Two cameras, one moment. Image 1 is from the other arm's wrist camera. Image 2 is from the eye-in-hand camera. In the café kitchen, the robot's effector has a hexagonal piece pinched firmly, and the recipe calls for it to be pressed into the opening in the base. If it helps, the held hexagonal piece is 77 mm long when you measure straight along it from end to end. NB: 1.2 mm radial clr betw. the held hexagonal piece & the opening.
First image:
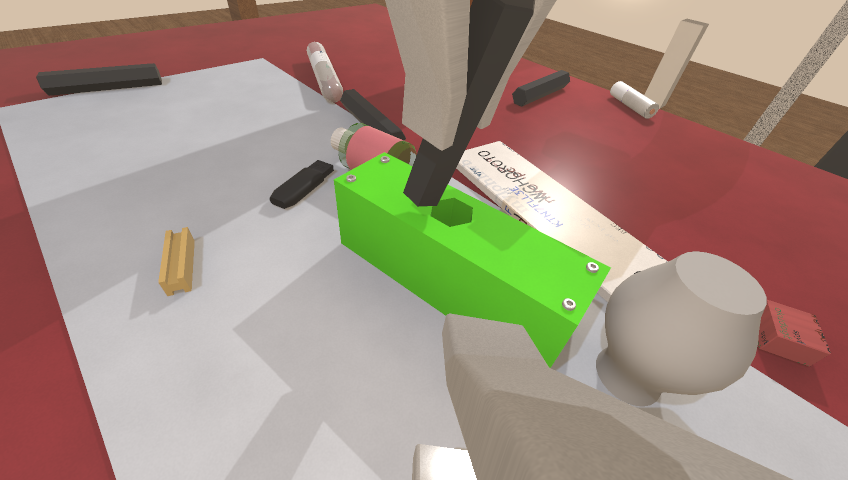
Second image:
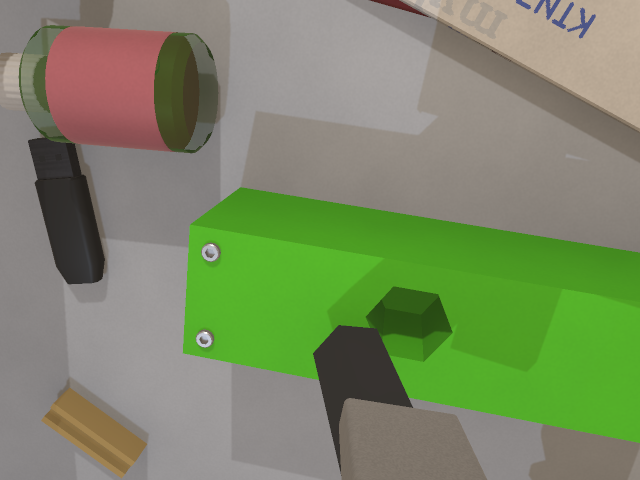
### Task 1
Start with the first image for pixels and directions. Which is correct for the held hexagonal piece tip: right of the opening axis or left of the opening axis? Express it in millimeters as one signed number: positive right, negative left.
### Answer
-13.2
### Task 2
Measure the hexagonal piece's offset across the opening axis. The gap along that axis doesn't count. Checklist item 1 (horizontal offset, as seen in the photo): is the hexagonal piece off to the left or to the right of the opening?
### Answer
Left
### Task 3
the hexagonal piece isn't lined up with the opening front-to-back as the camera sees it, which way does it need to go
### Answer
forward, toward the camera
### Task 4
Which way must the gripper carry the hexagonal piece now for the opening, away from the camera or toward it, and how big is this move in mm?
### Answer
Toward the camera, 1.1 mm.
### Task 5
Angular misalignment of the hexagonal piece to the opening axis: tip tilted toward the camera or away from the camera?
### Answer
Away
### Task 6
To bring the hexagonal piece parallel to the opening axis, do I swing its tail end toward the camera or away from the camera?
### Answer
Away
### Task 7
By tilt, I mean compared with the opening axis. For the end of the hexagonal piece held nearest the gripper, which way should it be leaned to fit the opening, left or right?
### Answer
left
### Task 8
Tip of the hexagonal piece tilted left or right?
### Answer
Left
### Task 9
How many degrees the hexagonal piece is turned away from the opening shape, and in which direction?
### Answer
3° clockwise
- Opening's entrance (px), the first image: (452, 211)
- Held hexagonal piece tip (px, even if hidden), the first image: (422, 192)
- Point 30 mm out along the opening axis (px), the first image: (462, 147)
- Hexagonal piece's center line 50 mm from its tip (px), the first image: (467, 87)
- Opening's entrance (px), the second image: (408, 324)
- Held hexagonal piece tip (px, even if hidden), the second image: (350, 354)
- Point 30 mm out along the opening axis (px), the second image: (409, 401)
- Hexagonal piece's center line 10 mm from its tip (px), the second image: (359, 382)
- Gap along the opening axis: 7.0 mm
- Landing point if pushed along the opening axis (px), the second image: (353, 339)
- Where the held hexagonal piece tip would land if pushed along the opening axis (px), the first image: (421, 206)
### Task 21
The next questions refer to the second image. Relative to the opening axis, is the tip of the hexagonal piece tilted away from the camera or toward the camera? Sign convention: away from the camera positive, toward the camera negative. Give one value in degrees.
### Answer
-3
